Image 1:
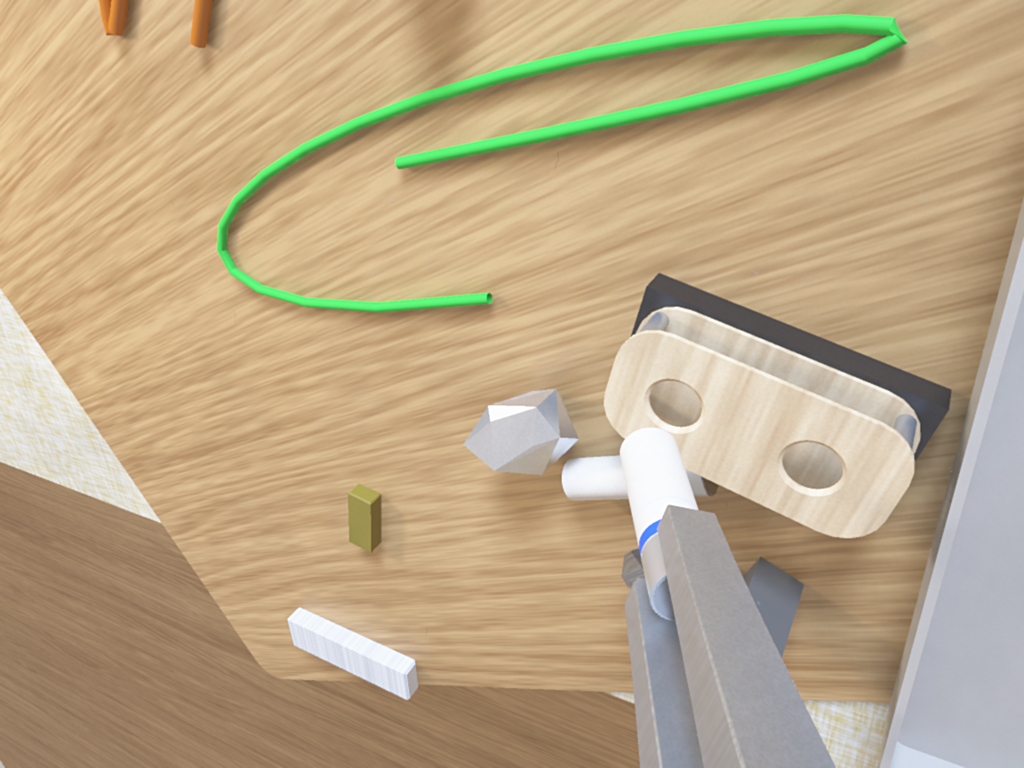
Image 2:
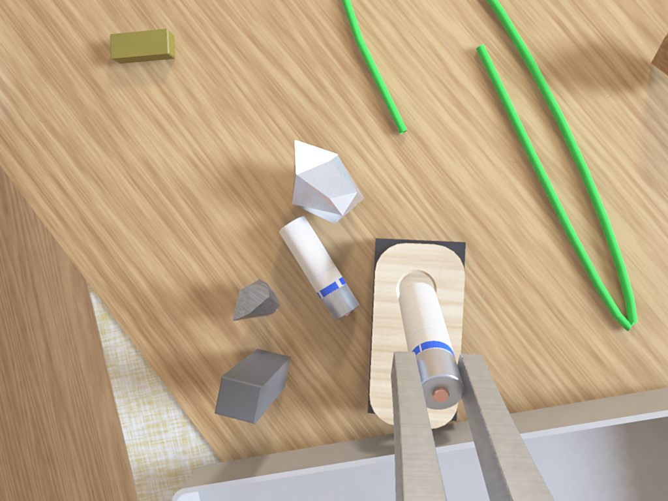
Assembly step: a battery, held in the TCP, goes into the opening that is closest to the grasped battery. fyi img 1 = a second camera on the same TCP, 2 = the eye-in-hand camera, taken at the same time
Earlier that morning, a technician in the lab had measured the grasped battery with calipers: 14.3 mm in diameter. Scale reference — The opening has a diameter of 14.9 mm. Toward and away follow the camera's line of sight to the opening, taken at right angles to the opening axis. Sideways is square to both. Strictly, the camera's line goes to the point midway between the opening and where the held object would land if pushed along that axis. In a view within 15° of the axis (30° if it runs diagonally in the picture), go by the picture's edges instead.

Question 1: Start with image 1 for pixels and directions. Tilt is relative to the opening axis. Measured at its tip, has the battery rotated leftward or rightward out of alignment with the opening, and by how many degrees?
Leftward, 25°
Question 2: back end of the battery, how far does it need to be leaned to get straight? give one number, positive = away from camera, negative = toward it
+14°
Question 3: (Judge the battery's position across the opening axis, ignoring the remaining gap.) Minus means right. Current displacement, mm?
-0.8 mm
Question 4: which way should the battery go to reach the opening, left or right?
left
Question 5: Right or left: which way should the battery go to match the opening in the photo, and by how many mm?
Left, 0.8 mm
